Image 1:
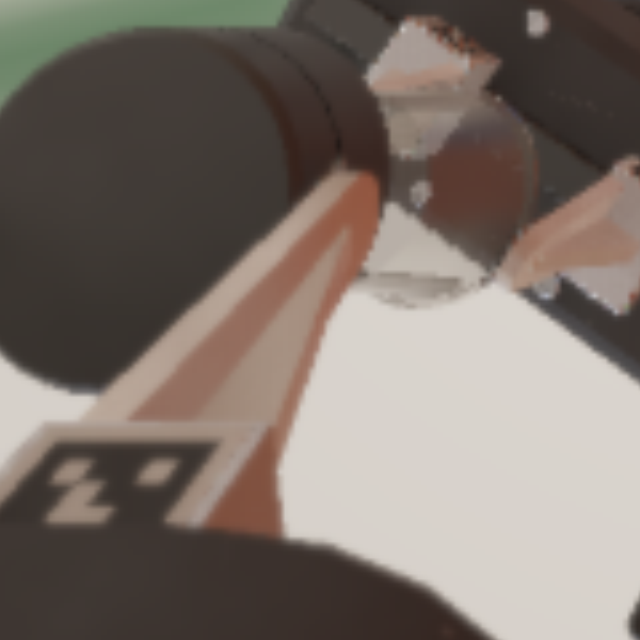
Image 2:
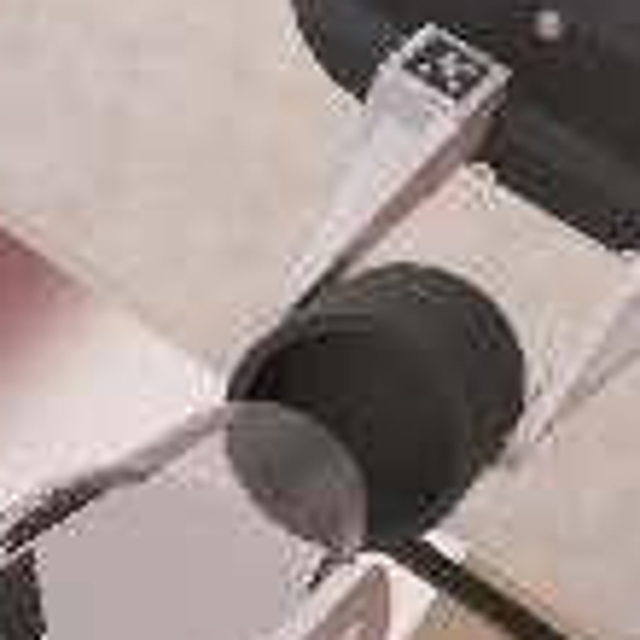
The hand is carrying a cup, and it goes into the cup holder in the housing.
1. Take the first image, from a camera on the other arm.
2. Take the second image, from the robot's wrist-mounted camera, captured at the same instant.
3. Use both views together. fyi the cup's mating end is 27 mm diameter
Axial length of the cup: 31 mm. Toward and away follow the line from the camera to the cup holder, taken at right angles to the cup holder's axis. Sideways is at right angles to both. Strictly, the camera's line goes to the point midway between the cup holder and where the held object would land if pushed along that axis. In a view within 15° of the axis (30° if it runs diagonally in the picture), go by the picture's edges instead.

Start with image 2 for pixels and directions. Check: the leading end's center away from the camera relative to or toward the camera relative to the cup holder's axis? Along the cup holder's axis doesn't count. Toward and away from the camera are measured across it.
Toward
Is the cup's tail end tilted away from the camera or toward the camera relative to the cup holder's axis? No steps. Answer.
Toward
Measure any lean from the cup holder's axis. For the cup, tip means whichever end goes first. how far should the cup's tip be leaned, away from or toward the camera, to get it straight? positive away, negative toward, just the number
-9°
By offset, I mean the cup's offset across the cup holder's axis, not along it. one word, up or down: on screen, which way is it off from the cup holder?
up
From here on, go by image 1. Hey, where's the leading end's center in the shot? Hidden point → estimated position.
(341, 187)
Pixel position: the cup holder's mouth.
(243, 179)
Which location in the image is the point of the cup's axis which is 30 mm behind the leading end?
(435, 192)
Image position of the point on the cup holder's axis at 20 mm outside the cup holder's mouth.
(318, 162)
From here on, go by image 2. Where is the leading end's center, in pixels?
(250, 509)
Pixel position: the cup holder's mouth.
(348, 435)
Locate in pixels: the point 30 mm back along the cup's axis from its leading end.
(140, 635)
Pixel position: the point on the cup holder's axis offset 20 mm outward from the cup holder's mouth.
(278, 502)
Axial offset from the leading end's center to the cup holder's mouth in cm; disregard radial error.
2.95 cm
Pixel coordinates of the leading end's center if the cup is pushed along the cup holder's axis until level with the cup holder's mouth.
(358, 407)
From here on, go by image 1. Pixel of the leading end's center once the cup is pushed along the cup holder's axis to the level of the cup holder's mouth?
(232, 218)
